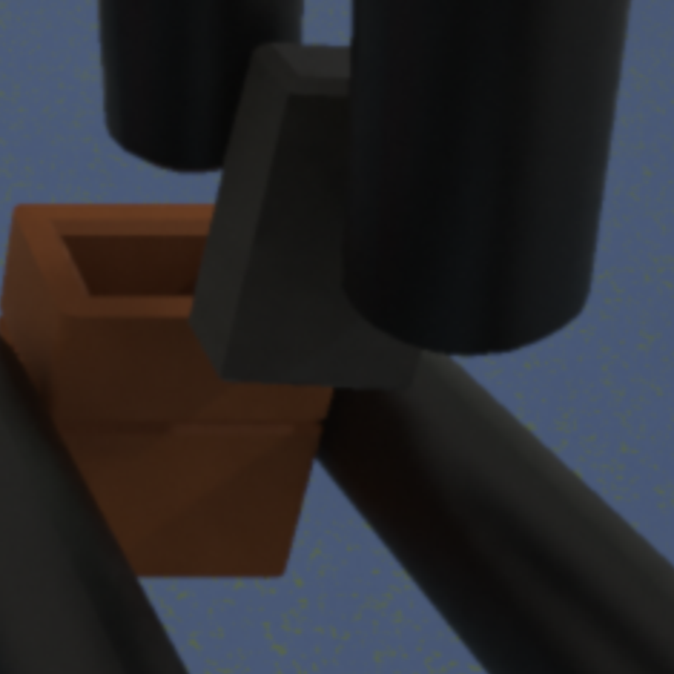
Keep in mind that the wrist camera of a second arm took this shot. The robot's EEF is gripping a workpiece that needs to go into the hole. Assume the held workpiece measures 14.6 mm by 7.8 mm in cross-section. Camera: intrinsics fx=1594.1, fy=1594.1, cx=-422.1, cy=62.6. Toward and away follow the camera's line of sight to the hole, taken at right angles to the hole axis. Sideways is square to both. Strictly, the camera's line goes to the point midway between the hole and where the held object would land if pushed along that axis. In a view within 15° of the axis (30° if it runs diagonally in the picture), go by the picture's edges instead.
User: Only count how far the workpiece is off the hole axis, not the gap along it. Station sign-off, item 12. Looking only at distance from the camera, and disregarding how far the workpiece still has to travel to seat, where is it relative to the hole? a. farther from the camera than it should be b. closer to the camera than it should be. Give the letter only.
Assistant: b

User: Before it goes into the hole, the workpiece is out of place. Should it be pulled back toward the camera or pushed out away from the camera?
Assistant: Pushed out

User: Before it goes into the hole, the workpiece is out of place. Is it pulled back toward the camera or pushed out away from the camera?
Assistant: Pulled back

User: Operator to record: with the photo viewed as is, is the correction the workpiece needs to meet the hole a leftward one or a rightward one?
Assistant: Leftward

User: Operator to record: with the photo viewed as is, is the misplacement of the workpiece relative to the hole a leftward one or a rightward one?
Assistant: Rightward

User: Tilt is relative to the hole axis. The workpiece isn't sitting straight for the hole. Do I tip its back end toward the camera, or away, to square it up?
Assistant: Toward

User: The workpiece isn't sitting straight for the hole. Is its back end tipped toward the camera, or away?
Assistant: Away

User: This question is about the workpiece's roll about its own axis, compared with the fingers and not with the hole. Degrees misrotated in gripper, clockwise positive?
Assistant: +24°

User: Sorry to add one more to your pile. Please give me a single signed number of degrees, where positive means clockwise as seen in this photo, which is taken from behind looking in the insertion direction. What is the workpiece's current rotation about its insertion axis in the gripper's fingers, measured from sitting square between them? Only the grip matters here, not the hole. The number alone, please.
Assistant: 24

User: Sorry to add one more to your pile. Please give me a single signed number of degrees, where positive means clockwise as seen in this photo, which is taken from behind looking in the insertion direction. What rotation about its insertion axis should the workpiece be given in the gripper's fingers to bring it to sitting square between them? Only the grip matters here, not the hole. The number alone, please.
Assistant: -24
